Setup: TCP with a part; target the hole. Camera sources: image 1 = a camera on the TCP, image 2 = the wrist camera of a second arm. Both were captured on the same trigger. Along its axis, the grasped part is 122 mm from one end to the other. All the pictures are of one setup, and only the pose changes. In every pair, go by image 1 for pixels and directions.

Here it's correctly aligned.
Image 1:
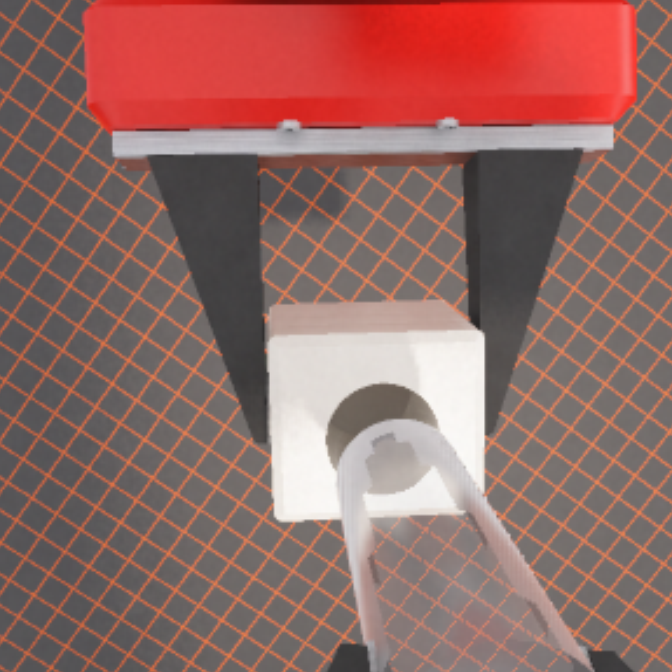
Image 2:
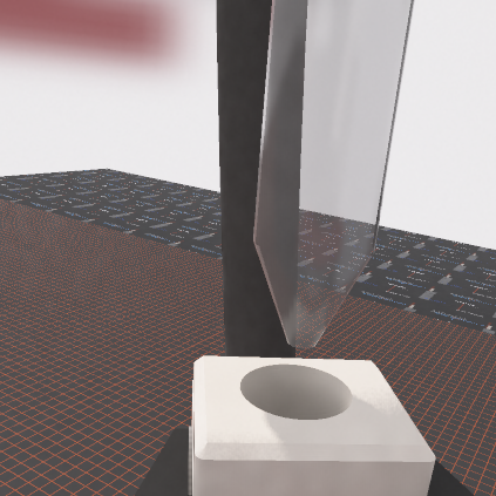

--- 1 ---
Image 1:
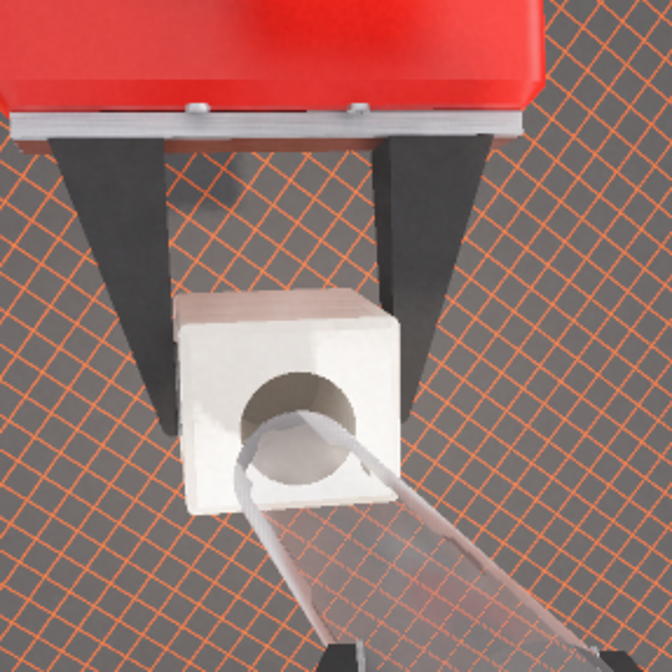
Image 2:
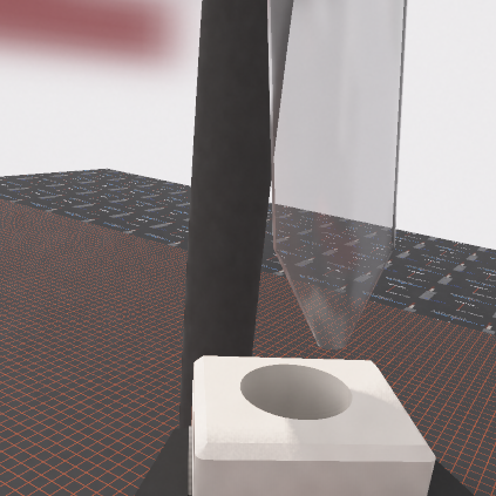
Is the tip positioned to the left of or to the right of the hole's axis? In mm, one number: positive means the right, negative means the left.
-7
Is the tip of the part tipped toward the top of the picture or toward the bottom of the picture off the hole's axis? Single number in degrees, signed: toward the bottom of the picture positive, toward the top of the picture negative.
-1
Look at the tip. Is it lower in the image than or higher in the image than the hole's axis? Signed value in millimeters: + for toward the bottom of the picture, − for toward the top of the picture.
0
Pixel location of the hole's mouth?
(298, 429)
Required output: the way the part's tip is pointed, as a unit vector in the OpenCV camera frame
[-0.30, -0.23, 0.93]

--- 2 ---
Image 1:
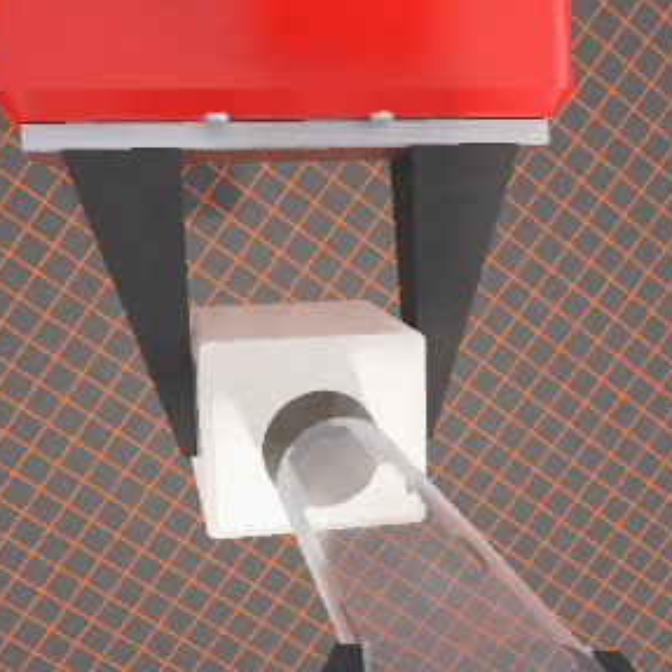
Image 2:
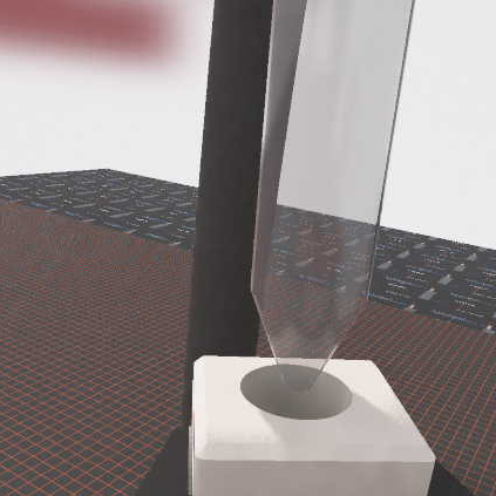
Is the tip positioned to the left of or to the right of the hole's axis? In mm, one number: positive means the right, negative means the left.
0
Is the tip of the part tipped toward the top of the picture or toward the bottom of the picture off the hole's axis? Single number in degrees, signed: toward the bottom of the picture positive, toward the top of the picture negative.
0
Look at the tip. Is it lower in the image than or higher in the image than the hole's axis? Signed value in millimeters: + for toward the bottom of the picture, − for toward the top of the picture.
0
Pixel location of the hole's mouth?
(322, 449)
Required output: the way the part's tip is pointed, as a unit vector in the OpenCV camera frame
[-0.21, -0.21, 0.95]
